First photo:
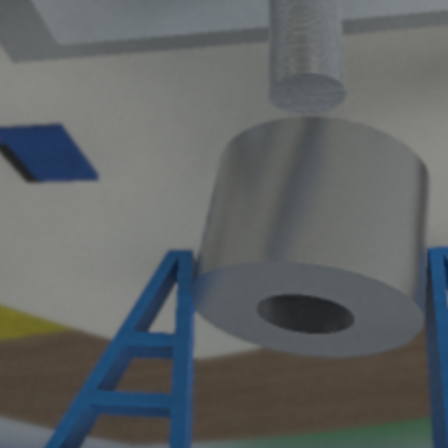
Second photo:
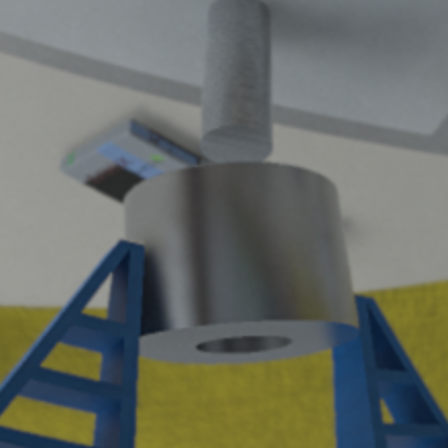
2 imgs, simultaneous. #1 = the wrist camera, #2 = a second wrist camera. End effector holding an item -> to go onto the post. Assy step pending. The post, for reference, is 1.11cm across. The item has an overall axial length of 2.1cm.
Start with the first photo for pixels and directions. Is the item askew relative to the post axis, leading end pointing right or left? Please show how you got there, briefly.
Leading end at [324, 179]
20 mm back along its center line: [305, 311]
If it were straight, that would be at [329, 318]
The difference has a component of 23.5 px left
At about 7.97 px/mm, that's 23.5 / 7.97 = 2.9 mm
Its tail end leans asin(2.9 / 20) = 8° that way, so its leading end points right
Answer: Right

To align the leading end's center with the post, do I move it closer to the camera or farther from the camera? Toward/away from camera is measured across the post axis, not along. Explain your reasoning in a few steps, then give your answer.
The first photo: leading end at [324, 179], post at [307, 94]
The second photo: leading end at [231, 202], post at [236, 146]
Let g be the gap along the axis, d the offset away from the first photo's camera, and s the offset to the right in the first photo
s ≈ 1.9 mm
In the first photo it looks 11.9 mm out along the axis: 0.85 g + 0.53 d - 0.01 s = 11.9
In the second photo it looks 7.9 mm out along the axis: 0.82 g - 0.52 d - 0.22 s = 7.9
Solving: g = 12.1 mm, d = 3.1 mm
Answer: Closer

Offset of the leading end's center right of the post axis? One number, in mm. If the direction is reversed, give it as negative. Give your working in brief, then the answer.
Leading end at [324, 179], post at [307, 94]
Gap along the axis ≈ 12.1 mm
Pushed straight on, it lands at [321, 105]
Its miss has a component of 13.2 px right
Scale that way ≈ 6.94 px/mm
Offset = 13.2 / 6.94 = 1.9 mm
Answer: 1.9

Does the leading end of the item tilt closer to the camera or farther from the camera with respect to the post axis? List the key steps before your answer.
If it were straight, the item would be seen about 64° from end-on
It's seen about 57° from end-on
Its tail end leans 64 - 57 = 7° closer to the camera, so its leading end points farther from the camera
Answer: Farther
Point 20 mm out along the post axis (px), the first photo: [311, 224]
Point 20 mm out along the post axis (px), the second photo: [234, 264]
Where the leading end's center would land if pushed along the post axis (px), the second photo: [232, 133]
